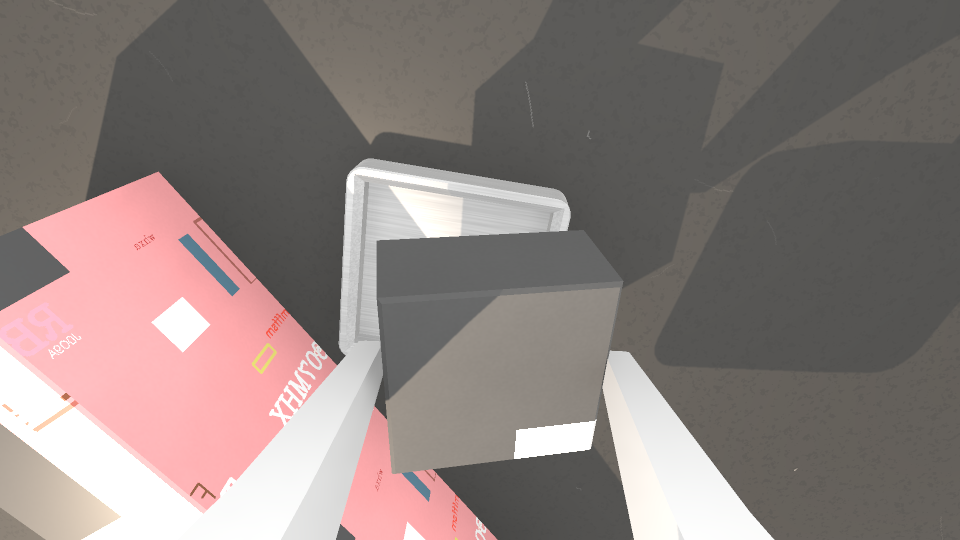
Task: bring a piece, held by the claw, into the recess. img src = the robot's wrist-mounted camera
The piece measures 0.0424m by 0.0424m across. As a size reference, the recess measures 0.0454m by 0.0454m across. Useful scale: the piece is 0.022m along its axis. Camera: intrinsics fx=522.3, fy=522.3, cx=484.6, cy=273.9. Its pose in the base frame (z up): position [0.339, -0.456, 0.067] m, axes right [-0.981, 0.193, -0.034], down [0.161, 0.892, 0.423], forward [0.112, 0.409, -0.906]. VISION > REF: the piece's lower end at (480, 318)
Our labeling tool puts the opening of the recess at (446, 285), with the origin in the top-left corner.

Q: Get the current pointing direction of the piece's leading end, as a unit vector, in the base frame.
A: [0.19, -0.14, -0.97]
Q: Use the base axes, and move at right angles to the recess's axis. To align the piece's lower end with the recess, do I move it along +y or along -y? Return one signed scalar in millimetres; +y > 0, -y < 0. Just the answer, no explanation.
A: -2
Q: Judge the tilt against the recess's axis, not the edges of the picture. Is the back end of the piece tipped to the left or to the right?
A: right
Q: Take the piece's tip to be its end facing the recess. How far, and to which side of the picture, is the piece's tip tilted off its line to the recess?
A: 13° to the left
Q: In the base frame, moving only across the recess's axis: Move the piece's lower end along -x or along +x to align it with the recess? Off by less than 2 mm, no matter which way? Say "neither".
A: +x
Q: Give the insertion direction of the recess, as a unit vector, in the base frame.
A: [0.00, 0.00, -1.00]
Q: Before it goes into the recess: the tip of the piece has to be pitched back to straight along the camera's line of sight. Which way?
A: Away from the lens
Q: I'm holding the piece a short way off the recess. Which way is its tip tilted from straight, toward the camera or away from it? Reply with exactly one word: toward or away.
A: toward
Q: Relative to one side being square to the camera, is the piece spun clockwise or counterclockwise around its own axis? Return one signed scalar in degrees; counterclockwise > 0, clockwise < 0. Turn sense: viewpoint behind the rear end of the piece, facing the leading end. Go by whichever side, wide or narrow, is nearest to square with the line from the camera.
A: -15
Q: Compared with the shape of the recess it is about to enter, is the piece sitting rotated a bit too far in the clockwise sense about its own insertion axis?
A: No
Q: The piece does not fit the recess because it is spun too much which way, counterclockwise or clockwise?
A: counterclockwise
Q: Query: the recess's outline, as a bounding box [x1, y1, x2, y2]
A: [352, 183, 554, 372]
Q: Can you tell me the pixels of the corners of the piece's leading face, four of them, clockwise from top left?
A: (380, 241), (578, 231), (558, 379), (392, 396)
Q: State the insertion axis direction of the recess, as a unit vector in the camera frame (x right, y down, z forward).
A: [0.03, -0.42, 0.91]
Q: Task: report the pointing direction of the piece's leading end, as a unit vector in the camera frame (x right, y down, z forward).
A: [-0.18, -0.50, 0.85]
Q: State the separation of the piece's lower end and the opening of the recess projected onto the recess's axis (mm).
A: 16 mm
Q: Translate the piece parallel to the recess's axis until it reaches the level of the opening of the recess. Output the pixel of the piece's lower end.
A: (482, 286)
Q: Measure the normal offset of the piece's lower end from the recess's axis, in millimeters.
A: 9 mm
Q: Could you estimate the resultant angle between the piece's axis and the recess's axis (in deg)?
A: 13°
